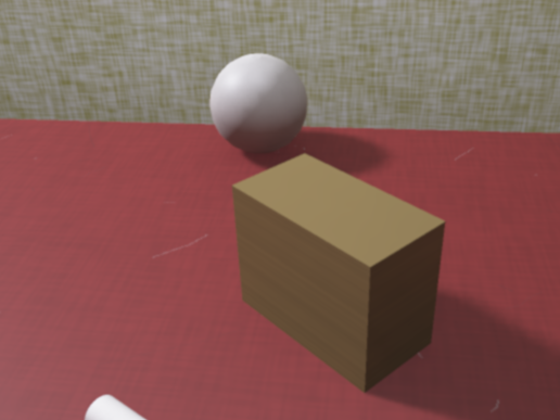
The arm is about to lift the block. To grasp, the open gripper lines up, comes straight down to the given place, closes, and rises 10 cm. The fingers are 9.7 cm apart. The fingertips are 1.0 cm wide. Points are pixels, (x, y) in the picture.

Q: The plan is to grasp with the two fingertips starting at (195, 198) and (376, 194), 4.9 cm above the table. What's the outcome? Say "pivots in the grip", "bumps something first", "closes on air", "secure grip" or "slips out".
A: slips out
